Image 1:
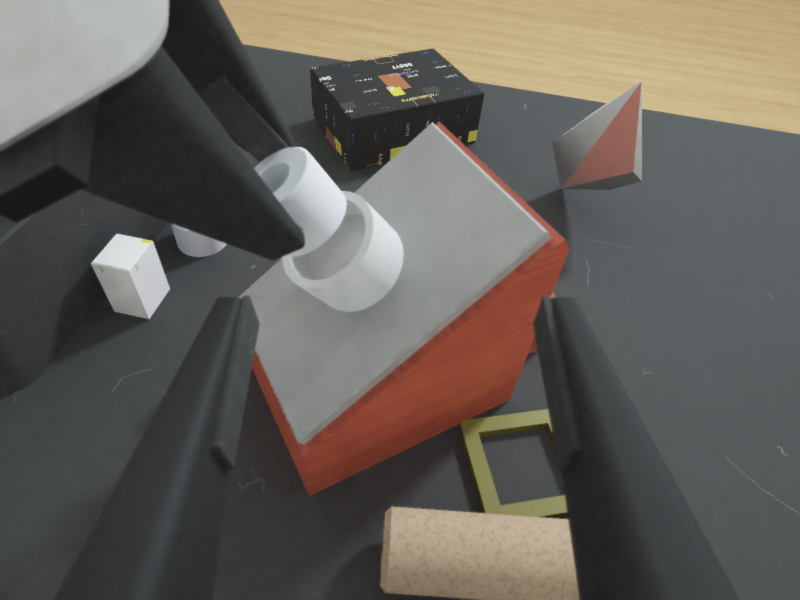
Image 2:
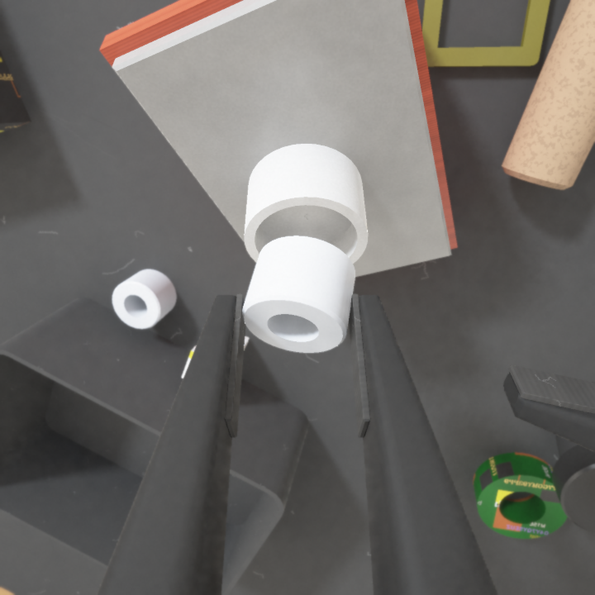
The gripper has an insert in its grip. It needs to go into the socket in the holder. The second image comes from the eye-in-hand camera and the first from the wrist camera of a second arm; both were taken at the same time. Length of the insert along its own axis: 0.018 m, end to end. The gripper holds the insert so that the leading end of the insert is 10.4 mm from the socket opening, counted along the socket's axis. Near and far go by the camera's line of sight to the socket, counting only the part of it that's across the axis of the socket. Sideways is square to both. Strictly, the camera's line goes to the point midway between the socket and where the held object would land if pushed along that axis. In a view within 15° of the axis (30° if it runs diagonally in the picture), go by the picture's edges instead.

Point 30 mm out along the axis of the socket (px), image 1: [265, 188]

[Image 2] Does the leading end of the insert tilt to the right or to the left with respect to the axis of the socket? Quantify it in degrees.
11.0° right

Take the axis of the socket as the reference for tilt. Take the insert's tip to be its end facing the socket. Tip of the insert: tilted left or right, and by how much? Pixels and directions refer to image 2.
Right by 11.0°
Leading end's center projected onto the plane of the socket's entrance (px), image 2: [306, 239]
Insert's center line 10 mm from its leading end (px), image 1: [289, 199]
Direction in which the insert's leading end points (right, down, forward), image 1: [0.48, 0.52, 0.71]
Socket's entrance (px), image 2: [306, 242]
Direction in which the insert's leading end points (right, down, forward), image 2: [0.19, -0.82, 0.54]
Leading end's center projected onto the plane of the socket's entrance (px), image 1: [328, 237]

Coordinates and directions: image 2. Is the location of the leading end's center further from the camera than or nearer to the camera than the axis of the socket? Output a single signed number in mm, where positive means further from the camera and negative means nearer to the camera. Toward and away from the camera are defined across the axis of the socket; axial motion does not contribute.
-1.0

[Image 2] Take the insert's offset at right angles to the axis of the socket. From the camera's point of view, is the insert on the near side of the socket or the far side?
The near side.
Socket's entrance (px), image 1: [325, 238]
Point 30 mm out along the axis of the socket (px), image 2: [307, 336]
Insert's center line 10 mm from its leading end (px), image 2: [299, 300]
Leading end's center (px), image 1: [309, 221]
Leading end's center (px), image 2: [306, 269]
